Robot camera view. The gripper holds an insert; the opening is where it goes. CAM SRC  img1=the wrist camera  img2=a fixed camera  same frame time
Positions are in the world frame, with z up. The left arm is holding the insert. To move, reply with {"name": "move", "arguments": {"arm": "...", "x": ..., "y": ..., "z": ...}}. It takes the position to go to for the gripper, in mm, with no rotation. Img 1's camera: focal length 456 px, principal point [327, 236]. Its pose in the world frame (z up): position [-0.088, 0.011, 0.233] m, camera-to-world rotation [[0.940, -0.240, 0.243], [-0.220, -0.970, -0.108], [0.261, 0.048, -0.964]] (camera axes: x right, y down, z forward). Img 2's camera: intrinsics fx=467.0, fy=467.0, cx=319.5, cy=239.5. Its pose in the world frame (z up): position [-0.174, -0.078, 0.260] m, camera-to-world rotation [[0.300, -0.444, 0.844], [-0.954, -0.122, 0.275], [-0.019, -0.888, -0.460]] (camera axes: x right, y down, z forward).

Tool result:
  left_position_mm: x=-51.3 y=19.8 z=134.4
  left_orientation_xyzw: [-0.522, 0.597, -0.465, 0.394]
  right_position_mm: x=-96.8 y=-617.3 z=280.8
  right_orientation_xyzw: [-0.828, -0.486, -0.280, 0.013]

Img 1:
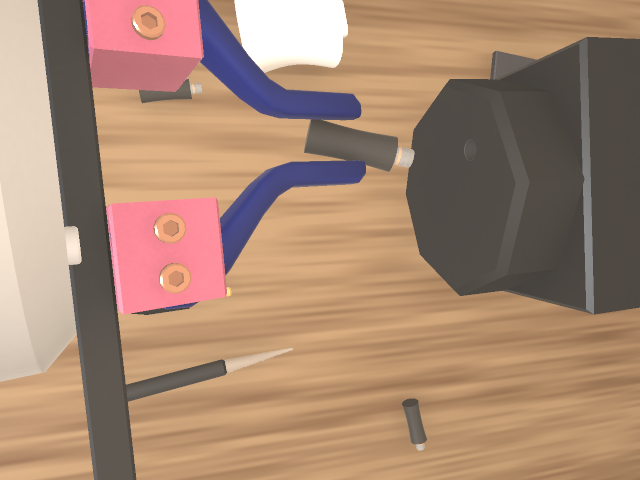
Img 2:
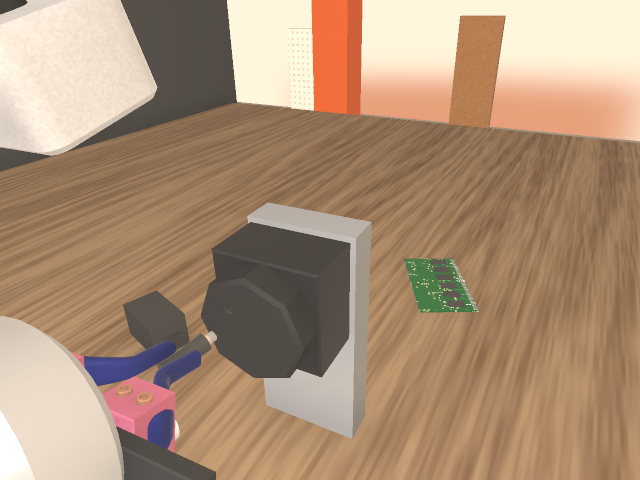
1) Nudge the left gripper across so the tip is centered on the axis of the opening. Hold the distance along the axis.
{"name": "move", "arguments": {"arm": "left", "x": -51.1, "y": 20.8, "z": 139.2}}

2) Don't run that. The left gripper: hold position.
{"name": "move", "arguments": {"arm": "left", "x": -51.3, "y": 19.8, "z": 134.4}}

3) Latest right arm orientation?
[-0.828, -0.486, -0.280, 0.013]
